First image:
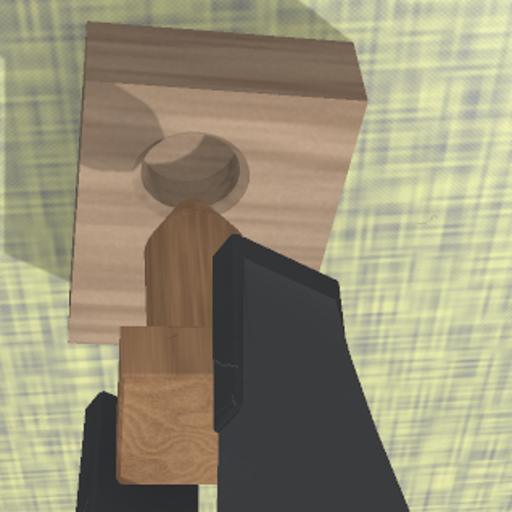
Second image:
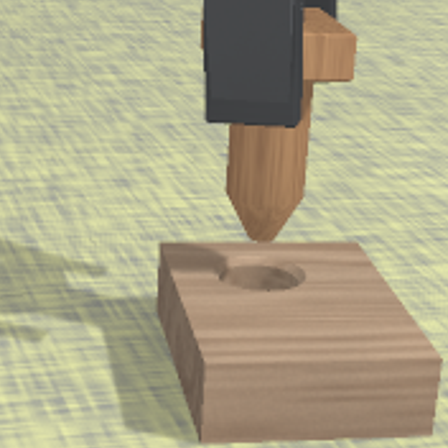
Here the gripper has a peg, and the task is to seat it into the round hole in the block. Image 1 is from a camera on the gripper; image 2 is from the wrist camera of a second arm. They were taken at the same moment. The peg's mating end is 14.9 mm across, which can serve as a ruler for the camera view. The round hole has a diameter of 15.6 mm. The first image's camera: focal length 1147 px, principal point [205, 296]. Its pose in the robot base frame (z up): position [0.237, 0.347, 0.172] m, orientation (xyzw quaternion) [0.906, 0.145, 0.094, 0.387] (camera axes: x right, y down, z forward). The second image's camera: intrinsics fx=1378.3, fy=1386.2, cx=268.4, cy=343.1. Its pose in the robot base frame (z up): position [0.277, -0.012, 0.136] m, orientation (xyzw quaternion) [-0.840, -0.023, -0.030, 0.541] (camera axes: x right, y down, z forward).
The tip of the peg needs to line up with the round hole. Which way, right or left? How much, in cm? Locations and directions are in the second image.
Right, 0.01 cm

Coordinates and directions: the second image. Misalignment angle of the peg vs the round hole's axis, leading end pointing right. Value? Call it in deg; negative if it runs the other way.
0.0
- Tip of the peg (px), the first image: [192, 210]
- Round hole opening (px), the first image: [190, 178]
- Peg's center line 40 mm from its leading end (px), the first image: [208, 424]
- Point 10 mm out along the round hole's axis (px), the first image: [194, 222]
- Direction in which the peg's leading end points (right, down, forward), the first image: [-0.06, -0.73, 0.68]
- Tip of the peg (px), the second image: [261, 237]
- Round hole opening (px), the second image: [259, 272]
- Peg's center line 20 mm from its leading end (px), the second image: [269, 135]
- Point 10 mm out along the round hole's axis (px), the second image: [262, 224]
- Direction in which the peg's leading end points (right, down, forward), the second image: [-0.07, 0.91, 0.41]
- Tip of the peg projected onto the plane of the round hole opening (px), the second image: [258, 272]
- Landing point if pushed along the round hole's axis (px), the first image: [190, 178]

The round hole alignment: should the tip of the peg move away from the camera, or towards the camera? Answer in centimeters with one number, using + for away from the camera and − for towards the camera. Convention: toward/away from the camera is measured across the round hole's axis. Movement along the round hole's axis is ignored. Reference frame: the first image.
0.00
